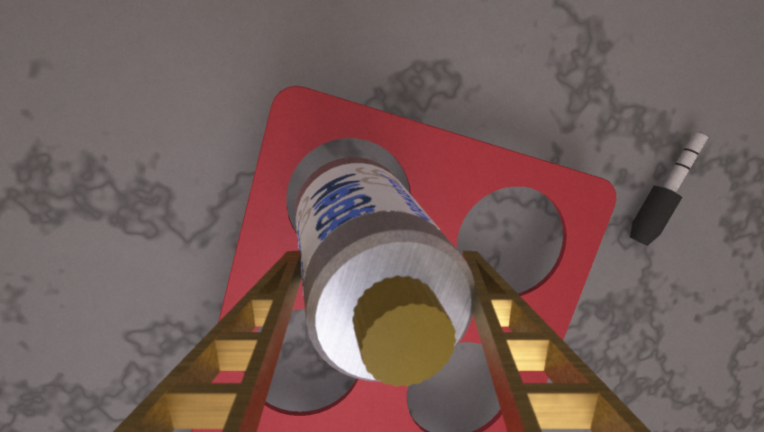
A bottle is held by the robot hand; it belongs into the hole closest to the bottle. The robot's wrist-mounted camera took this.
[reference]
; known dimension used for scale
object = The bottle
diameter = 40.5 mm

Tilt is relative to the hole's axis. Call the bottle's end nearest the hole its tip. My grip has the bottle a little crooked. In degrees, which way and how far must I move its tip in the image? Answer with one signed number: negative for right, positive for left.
-3°
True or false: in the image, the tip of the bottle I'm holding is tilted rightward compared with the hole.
False
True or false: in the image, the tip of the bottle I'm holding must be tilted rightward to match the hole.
True
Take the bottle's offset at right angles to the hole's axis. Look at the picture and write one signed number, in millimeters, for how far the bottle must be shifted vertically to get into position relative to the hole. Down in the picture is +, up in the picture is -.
-1 mm
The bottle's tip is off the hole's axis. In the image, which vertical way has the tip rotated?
Up
